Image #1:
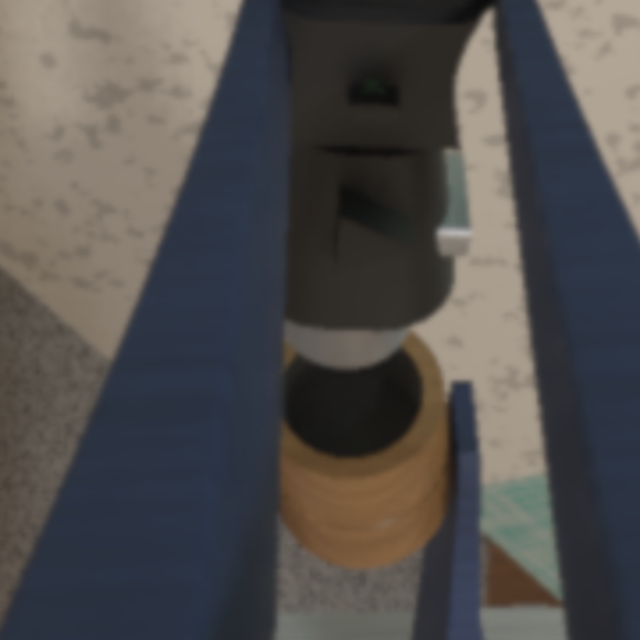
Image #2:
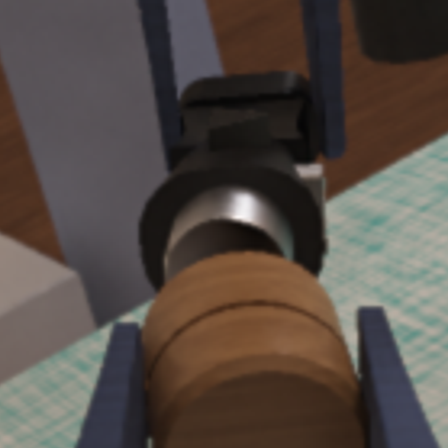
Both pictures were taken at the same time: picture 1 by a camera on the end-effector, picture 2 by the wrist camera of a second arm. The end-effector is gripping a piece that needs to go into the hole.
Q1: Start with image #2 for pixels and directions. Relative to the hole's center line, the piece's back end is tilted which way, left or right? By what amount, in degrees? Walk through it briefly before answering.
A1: Leading end at [227, 275]
50 mm back along its center line: [244, 144]
If it were straight, that would be at [195, 124]
The difference has a component of 44.5 px right
At about 6.56 px/mm, that's 44.5 / 6.56 = 6.8 mm
Its back end leans asin(6.8 / 50) = 8° that way, so its leading end points left
Answer: Right, 8 degrees
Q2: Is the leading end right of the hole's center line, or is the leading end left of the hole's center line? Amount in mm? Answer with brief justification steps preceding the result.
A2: Leading end at [227, 275], hole at [240, 341]
Gap along the axis ≈ 17.0 mm
Pushed straight in, it lands at [241, 342]
Its miss has a component of 0.9 px right
Scale that way ≈ 8.64 px/mm
Offset = 0.9 / 8.64 = 0.1 mm
Answer: Right, 0.1 mm
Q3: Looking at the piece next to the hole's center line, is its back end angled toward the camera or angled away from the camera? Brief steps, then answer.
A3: Leading end at [227, 275]
50 mm back along its center line: [244, 144]
If it were straight, that would be at [195, 124]
The difference has a component of 28.8 px away from the camera
At about 6.05 px/mm, that's 28.8 / 6.05 = 4.8 mm
Its back end leans asin(4.8 / 50) = 6° that way, so its leading end points toward the camera
Answer: Away
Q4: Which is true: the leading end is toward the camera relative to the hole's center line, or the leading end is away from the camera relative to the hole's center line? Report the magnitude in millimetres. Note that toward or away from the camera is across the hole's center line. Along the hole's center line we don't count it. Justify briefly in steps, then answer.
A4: Image #2: leading end at [227, 275], hole at [240, 341]
Image #1: leading end at [342, 314], hole at [351, 392]
Let g be the gap along the axis, d the offset away from image #2's camera, and s the offset to the right in image #2
s ≈ 0.1 mm
In image #2 it looks 8.5 mm out along the axis: 0.51 g - 0.86 d = 8.5
In image #1 it looks 8.9 mm out along the axis: 0.52 g + 0.84 d - 0.15 s = 8.9
Solving: g = 16.9 mm, d = 0.1 mm
Answer: Away, 0.1 mm
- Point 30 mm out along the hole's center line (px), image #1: [333, 249]
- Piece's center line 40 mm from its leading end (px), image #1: [370, 68]
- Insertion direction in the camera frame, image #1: [0.08, 0.73, 0.68]
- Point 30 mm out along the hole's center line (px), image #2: [216, 229]
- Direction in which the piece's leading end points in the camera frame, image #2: [-0.08, 0.41, -0.91]
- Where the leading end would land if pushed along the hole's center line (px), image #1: [352, 391]
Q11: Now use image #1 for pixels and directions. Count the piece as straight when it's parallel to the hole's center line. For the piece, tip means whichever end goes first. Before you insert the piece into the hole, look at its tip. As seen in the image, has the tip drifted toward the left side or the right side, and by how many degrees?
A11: The left side, 9 degrees
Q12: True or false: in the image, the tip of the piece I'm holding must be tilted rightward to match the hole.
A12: True
